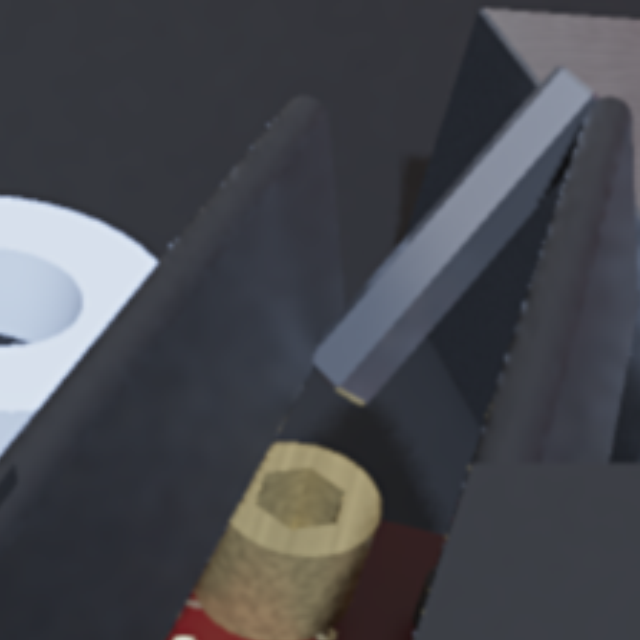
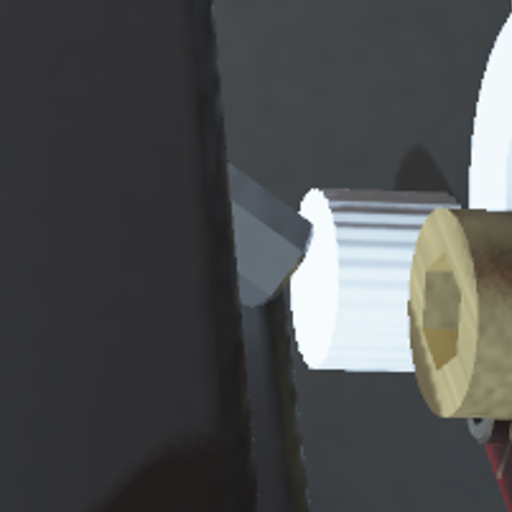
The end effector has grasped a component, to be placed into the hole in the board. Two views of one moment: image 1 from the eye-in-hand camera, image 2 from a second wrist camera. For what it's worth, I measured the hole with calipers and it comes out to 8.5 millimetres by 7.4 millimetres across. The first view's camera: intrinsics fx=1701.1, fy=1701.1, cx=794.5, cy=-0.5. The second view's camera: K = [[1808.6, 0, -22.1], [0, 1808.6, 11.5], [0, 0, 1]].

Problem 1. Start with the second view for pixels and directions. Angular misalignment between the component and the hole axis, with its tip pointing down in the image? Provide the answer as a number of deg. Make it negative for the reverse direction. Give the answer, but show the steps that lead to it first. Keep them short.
Tip at (286, 270)
10 mm back along its center line: (173, 187)
If it were straight, that would be at (148, 265)
The difference has a component of 78.8 px up in the image
At about 14.12 px/mm, that's 78.8 / 14.12 = 5.6 mm
Its tail end leans asin(5.6 / 10) = 34° that way, so its tip points down in the image
=> 34

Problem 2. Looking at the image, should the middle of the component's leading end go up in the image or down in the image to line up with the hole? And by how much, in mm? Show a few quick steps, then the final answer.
Tip at (286, 270), hole at (441, 311)
Gap along the axis ≈ 10.1 mm
Pushed straight in, it lands at (425, 275)
Its miss has a component of 36.1 px up in the image
Scale that way ≈ 14.27 px/mm
Offset = 36.1 / 14.27 = 2.5 mm
=> Down, 2.5 mm

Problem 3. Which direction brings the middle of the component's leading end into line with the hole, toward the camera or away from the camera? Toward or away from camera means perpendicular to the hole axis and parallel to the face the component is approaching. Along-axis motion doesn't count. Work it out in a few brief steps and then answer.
The second view: tip at (286, 270), hole at (441, 311)
The first view: tip at (334, 379), hole at (300, 497)
Let g be the gap along the axis, d the offset away from the second view's camera, and s the offset downward in the second view
s ≈ -2.5 mm
In the second view it looks 10.6 mm out along the axis: 0.94 g + 0.33 d = 10.6
In the first view it looks -0.3 mm across the axis (right is positive): -0.67 d - 0.74 s = -0.3
Solving: g = 10.2 mm, d = 3.2 mm
=> Toward

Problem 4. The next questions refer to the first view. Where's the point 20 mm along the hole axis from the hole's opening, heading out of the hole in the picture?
(357, 317)

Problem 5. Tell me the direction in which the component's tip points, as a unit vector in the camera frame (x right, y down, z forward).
[-0.64, 0.75, -0.14]

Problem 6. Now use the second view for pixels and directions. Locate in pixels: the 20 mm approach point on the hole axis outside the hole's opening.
(158, 302)

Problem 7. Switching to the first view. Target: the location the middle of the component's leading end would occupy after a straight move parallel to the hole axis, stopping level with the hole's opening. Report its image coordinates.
(306, 467)

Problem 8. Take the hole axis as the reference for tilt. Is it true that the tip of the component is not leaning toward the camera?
No

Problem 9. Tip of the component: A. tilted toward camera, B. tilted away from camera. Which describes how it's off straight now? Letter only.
A
